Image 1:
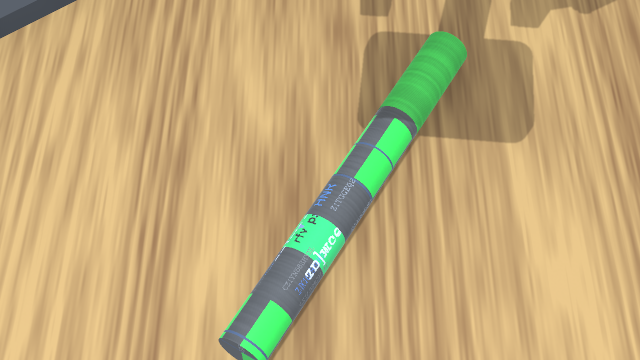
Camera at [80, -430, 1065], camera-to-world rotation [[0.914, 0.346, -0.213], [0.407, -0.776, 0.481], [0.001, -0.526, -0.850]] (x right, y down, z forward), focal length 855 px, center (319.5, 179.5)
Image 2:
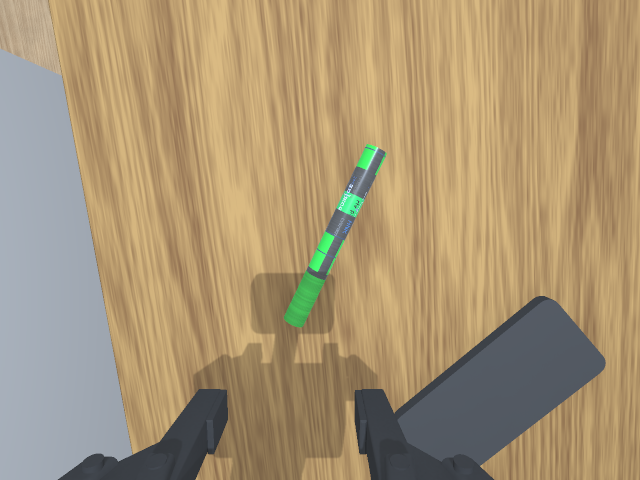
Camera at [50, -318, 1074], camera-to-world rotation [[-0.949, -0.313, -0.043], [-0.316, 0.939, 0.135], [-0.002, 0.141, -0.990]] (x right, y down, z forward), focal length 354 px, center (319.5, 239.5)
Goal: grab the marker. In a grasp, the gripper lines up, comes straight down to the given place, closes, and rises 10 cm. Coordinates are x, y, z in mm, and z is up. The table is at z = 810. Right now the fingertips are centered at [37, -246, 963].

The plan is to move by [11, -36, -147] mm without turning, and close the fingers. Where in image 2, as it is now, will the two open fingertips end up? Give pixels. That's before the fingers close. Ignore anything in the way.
[279, 236] and [337, 236]

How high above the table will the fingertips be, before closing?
6 mm

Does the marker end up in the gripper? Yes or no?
No
